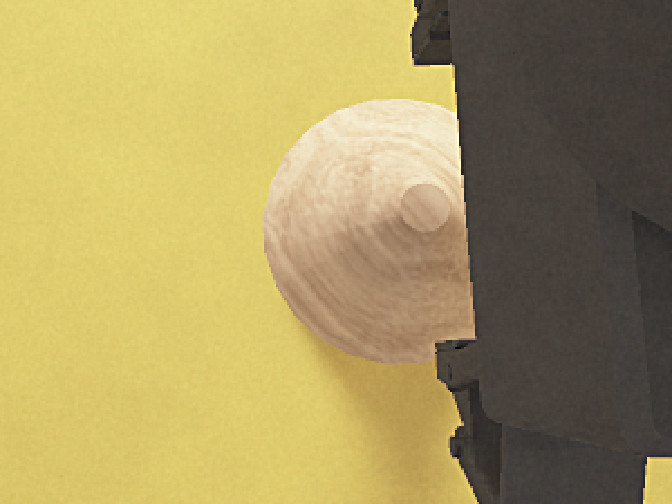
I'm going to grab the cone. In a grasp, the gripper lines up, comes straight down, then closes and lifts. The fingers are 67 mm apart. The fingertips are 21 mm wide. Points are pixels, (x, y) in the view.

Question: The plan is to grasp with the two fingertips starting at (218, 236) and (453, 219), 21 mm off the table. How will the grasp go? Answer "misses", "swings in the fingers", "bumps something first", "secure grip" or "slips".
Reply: bumps something first
